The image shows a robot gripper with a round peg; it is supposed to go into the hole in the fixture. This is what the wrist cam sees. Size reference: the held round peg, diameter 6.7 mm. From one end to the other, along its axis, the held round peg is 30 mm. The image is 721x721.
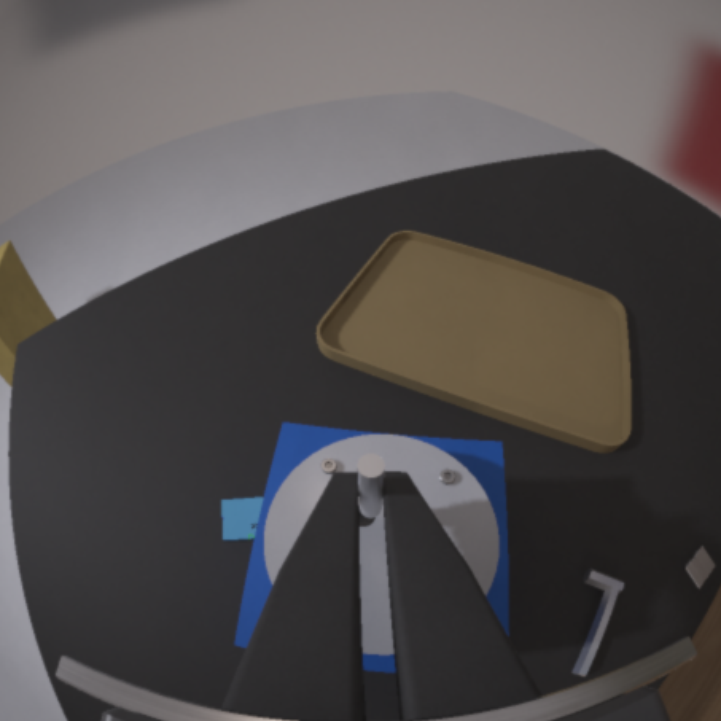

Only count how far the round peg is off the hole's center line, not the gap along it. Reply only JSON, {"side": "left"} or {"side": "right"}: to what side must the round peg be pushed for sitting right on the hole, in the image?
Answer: {"side": "left"}
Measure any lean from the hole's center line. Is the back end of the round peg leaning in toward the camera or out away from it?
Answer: away
